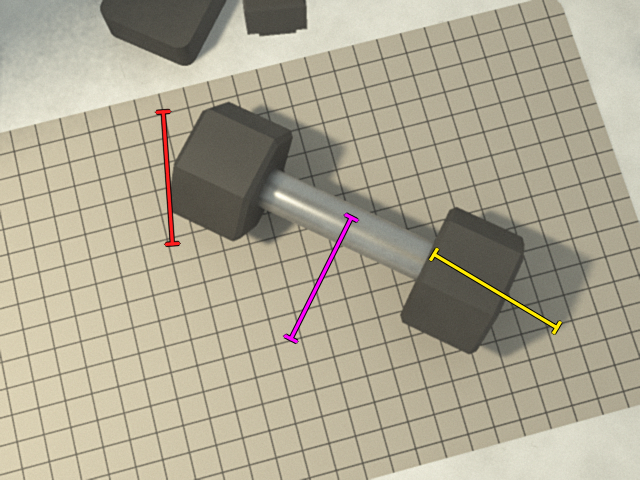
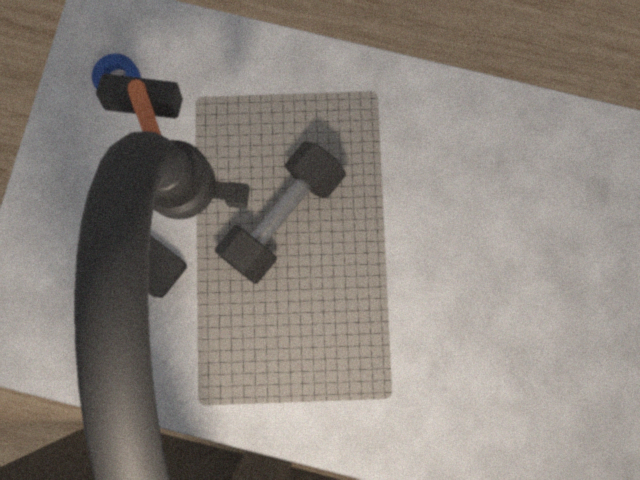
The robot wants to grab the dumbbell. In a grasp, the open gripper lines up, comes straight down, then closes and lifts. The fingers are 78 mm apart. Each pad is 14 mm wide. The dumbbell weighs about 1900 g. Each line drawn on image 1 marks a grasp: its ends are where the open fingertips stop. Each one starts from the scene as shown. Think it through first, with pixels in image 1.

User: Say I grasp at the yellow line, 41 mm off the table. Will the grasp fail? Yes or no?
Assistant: Open fingertips: (434, 254) and (556, 327)
Way in: a finger hits the dumbbell at (444, 234).
Answer: Yes

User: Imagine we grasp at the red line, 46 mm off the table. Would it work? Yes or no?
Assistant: Open fingertips: (163, 111) and (172, 243)
Way in: clear.
The fingers overlap it by 17 mm from their tips.
They meet a corner or a slope.
That's too steep for friction to hold.
Answer: No
